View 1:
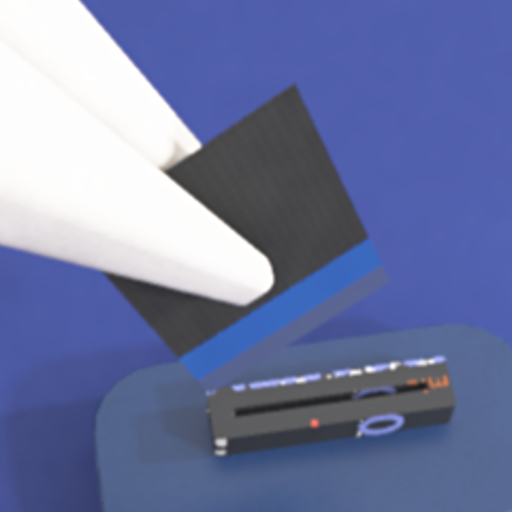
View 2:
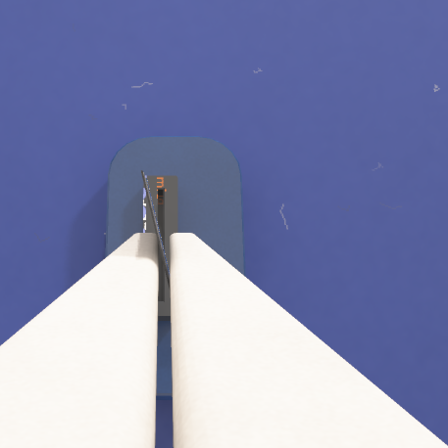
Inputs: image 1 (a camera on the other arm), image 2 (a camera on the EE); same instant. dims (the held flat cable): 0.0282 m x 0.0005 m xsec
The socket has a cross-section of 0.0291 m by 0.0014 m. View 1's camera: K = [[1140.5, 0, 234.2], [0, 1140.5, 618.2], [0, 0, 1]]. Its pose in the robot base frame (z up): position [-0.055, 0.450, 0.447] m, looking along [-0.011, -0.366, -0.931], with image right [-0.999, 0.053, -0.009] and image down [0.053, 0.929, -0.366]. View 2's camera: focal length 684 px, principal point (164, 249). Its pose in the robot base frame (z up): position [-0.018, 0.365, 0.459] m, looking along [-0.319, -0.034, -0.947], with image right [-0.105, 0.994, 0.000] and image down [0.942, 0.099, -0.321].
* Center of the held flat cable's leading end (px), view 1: (297, 337)
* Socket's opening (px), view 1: (331, 397)
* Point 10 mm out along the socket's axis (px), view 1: (336, 358)
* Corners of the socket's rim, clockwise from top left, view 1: (233, 407), (425, 380), (428, 388), (235, 415)
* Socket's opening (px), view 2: (160, 243)
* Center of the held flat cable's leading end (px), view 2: (161, 243)
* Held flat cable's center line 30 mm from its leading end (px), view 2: (161, 251)
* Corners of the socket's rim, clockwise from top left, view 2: (157, 188), (163, 188), (163, 301), (157, 301)
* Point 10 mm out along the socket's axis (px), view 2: (160, 229)
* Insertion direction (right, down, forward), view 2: [0.00, 0.32, 0.95]
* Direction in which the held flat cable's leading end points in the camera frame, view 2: [-0.01, -0.06, 1.00]
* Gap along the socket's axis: 16.8 mm
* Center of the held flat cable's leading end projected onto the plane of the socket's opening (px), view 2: (161, 266)
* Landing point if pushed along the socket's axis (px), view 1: (292, 404)

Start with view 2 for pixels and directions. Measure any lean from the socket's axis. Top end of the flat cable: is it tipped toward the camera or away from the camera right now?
toward

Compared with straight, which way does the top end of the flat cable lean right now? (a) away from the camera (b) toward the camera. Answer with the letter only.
b

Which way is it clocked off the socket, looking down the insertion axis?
Counterclockwise

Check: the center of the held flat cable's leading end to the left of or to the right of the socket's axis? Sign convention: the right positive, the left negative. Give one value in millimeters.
0.2

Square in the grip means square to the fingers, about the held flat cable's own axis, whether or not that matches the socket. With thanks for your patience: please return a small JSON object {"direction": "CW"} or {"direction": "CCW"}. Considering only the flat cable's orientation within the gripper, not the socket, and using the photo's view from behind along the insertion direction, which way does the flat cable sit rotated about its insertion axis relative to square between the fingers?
{"direction": "CCW"}

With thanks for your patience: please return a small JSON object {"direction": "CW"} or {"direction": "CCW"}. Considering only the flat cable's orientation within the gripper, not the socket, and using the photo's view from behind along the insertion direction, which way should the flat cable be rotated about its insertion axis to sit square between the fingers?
{"direction": "CW"}

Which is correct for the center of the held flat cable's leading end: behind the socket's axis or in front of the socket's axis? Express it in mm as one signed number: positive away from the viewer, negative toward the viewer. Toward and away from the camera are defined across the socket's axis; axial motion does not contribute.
-5.8

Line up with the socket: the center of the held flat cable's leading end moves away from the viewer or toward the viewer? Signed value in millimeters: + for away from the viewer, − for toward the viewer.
5.8
